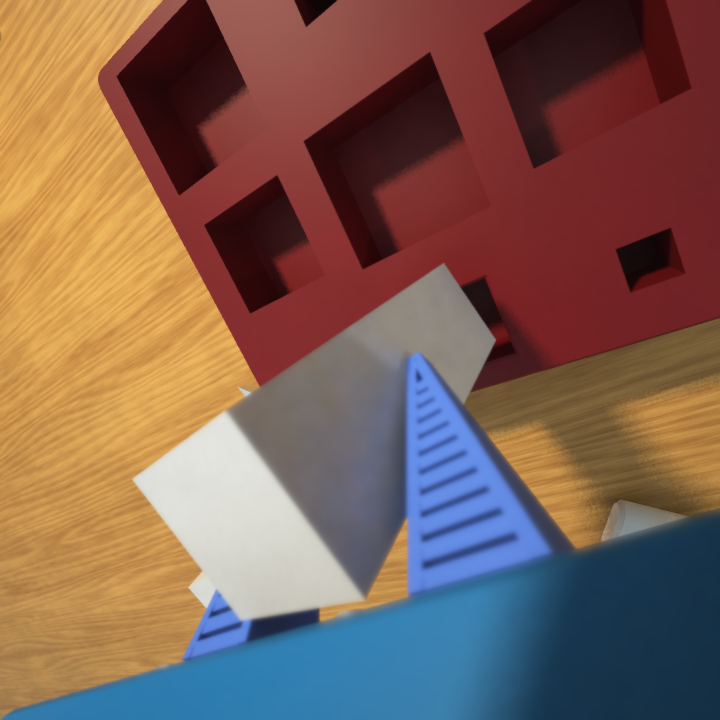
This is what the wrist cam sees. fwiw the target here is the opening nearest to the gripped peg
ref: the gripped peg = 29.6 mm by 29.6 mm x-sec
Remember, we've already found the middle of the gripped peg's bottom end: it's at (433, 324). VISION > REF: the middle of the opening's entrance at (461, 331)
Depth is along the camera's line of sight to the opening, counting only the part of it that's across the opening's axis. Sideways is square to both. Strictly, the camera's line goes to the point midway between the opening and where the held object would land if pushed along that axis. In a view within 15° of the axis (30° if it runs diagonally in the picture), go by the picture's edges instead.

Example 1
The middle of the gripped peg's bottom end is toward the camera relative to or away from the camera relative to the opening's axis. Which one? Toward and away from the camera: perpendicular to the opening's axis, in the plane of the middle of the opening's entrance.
Toward
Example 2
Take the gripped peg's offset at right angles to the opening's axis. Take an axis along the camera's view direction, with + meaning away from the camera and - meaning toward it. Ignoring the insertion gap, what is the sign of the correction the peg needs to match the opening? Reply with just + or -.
+
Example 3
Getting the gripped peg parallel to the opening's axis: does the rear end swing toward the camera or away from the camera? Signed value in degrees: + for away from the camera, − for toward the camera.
-6
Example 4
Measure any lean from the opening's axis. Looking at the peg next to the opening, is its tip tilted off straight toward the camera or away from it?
Its tip is tilted off toward the camera.
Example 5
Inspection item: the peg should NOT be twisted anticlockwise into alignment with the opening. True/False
True
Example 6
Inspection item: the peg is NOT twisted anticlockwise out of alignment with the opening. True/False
False
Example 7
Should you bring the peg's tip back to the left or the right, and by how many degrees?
The left, 4°
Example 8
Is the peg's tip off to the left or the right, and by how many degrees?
The right, 4°
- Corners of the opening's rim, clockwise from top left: (409, 309), (484, 278), (515, 353), (440, 378)
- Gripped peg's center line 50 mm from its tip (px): (371, 388)
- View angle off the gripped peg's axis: 25 degrees
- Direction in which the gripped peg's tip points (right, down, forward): [0.43, -0.37, 0.82]
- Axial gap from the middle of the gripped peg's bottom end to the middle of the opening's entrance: 23 mm
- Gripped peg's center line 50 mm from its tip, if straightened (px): (393, 380)
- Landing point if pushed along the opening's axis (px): (443, 309)
